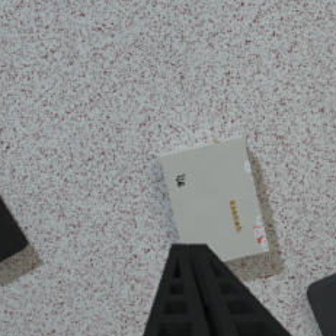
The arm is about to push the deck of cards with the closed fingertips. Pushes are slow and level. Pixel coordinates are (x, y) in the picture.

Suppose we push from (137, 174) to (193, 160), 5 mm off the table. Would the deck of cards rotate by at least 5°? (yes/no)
yes
